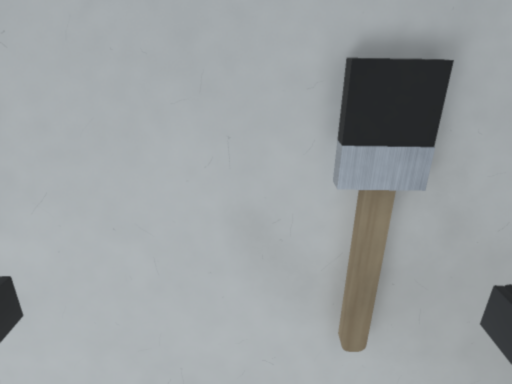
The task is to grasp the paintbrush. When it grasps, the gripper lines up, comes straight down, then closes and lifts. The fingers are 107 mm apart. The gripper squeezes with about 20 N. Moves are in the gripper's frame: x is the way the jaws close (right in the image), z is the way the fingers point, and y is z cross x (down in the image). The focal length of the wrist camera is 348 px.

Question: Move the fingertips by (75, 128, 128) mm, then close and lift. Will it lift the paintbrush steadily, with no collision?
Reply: Yes

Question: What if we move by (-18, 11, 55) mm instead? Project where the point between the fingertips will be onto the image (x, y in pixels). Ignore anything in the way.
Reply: (206, 225)
